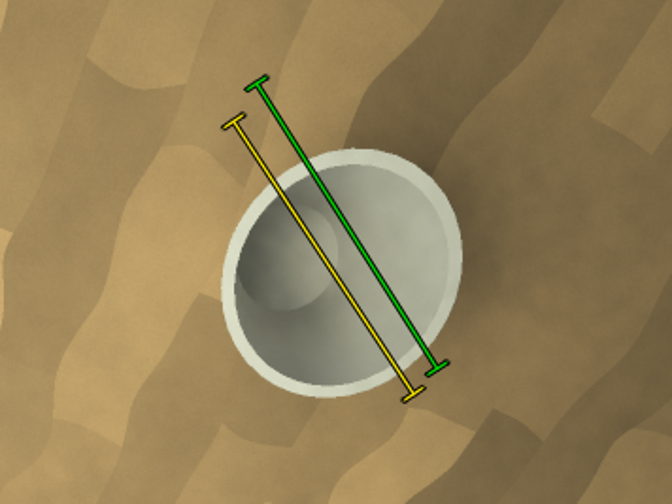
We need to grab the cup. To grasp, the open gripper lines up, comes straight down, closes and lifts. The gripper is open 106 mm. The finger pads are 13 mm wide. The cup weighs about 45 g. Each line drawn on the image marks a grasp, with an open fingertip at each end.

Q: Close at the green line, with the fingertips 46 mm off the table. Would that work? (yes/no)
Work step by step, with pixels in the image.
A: Open fingertips: (256, 83) and (437, 368)
Way in: clear.
The fingers overlap it by 31 mm from their tips.
Width at the pads: 57 mm
Once gripped, the pads press on it about 20° from head-on.
Weight: about 45 g
Center of mass: (306, 268), 16 mm horizontally from the middle of where it's gripped
The pads can hold that.
Answer: yes
